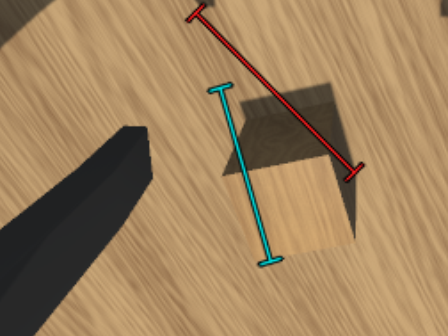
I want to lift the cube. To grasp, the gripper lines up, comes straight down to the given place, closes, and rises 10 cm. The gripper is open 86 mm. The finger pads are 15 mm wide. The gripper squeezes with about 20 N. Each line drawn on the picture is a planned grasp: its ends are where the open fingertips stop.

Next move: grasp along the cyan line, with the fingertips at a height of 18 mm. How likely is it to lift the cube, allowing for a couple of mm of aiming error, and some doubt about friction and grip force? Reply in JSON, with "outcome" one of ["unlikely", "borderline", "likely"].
{"outcome": "likely"}
